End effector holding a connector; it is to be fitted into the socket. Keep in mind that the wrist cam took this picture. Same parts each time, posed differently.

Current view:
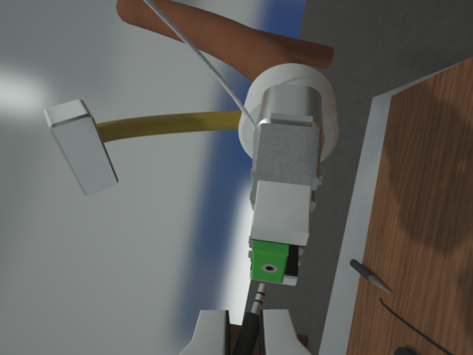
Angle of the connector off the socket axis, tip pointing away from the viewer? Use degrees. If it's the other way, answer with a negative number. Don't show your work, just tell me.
-2
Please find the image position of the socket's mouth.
x=269, y=268
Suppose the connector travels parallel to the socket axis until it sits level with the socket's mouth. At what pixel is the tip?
x=266, y=266

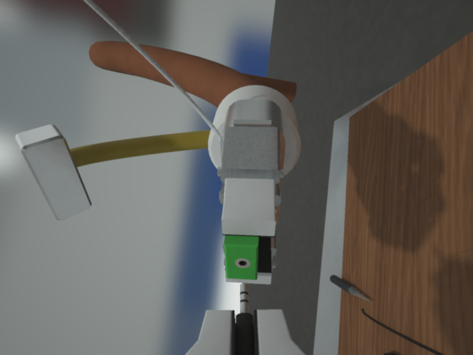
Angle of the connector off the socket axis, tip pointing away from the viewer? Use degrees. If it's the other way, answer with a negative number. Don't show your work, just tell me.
-5
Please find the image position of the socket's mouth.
x=242, y=263
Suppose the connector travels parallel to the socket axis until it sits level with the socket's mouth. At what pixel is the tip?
x=245, y=263

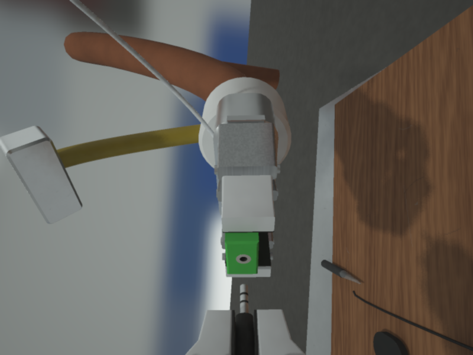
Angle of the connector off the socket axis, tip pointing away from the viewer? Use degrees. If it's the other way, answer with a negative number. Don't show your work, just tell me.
0
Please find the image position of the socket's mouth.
x=243, y=259
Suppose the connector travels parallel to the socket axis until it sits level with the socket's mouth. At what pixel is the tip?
x=243, y=259

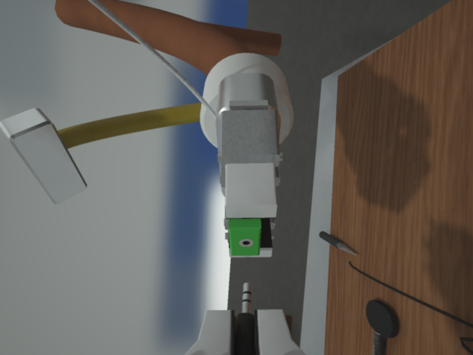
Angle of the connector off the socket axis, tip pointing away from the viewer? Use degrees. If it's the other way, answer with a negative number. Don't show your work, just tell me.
2
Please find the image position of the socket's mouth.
x=246, y=242
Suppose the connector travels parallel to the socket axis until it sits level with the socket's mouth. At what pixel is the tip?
x=246, y=239

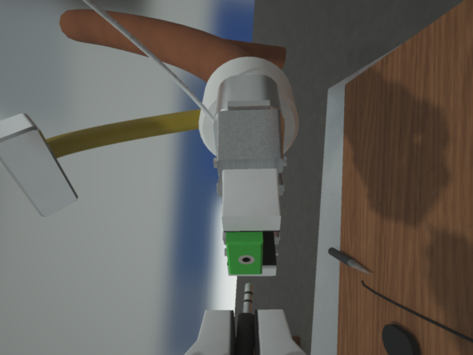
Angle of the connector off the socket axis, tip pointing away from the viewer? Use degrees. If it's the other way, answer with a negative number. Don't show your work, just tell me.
0
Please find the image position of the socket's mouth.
x=246, y=259
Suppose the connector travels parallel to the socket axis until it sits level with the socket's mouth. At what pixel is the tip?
x=249, y=269

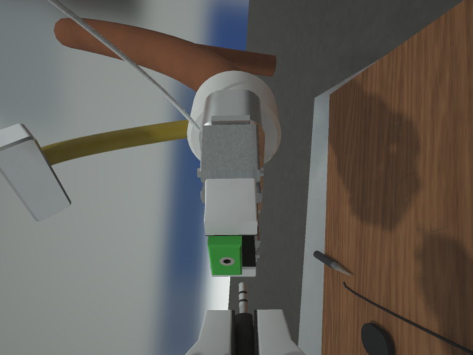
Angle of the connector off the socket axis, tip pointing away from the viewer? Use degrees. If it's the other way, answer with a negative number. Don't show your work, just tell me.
-2
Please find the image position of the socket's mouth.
x=227, y=261
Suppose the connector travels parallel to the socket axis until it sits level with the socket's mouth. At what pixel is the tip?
x=242, y=256

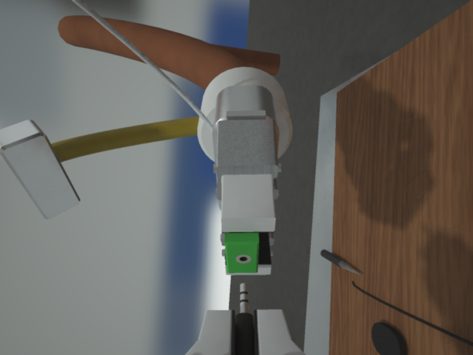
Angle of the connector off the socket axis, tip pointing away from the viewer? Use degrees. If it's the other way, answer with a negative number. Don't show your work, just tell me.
0
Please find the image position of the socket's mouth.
x=243, y=258
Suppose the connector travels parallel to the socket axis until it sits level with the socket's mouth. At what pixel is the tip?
x=243, y=258

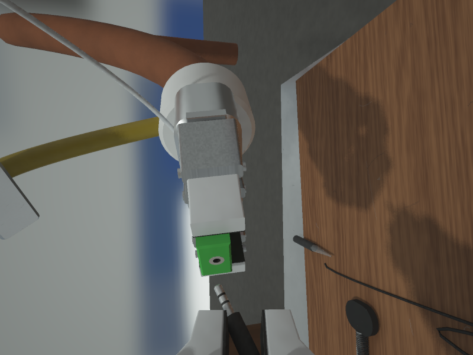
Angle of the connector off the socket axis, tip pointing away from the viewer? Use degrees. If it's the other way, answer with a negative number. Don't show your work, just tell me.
-5
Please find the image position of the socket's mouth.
x=216, y=260
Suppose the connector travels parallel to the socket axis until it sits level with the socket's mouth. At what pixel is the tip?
x=214, y=257
